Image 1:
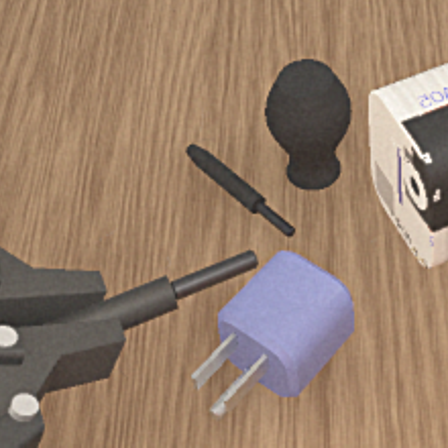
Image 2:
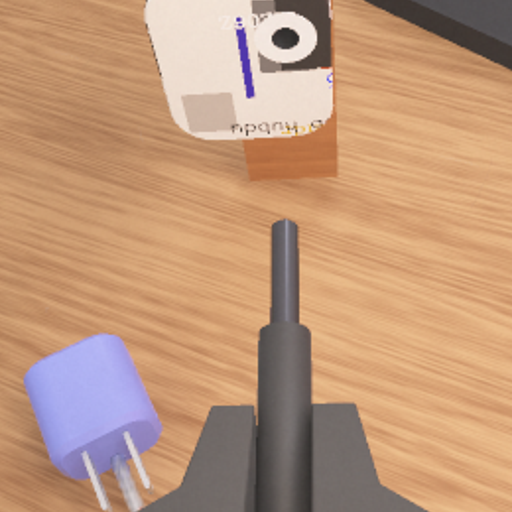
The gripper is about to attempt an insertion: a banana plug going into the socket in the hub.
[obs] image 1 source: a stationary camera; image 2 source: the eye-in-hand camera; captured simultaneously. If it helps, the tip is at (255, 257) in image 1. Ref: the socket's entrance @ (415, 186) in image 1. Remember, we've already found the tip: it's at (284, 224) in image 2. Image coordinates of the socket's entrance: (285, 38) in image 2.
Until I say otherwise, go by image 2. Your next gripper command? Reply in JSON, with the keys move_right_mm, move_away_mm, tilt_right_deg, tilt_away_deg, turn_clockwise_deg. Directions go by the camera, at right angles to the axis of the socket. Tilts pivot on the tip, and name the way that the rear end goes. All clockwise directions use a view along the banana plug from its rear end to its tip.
{"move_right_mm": 0.1, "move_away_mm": -2.5, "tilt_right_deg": 0, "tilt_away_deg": 0, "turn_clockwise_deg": 0}
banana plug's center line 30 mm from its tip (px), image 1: (113, 315)
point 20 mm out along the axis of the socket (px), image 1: (329, 220)
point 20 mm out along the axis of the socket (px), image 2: (285, 127)
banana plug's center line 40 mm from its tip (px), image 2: (284, 497)
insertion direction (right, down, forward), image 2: [0.01, -0.85, 0.53]
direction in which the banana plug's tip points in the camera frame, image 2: [0.01, -0.85, 0.53]
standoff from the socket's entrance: 36.6 mm
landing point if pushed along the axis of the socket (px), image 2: (285, 50)
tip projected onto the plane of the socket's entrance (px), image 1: (414, 192)
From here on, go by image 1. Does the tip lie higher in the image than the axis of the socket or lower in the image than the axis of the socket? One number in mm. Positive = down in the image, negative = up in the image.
+1.3
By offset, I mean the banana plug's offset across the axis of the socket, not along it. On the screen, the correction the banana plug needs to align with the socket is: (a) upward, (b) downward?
(a) upward
